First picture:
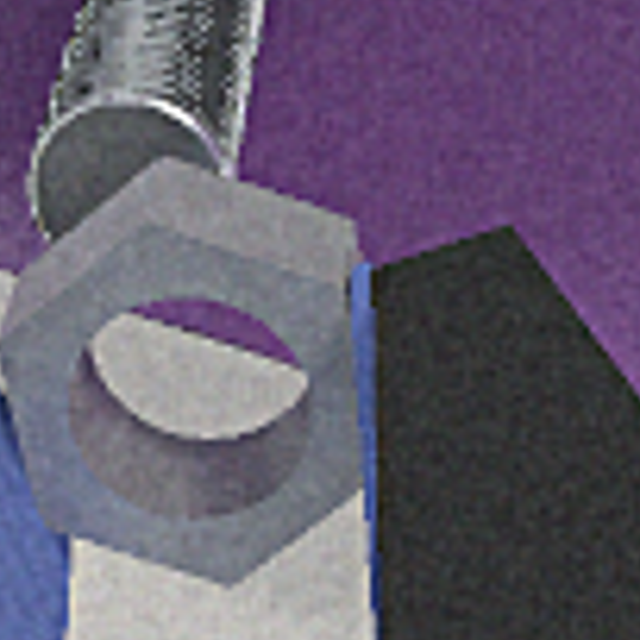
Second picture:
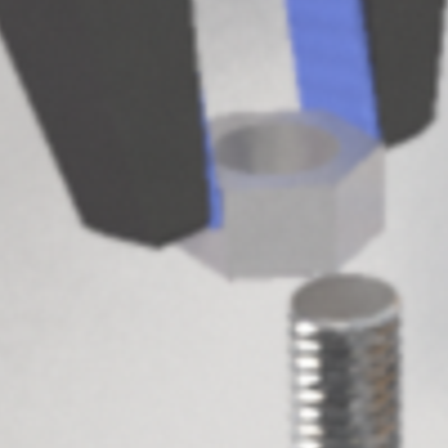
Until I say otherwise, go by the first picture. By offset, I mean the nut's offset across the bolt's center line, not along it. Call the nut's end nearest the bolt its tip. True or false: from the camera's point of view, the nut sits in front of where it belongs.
False

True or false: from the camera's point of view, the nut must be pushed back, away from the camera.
False

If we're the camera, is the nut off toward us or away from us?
away from us

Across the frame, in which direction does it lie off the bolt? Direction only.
right

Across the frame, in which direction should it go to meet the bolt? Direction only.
left

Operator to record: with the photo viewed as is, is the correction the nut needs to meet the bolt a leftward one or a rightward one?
Leftward
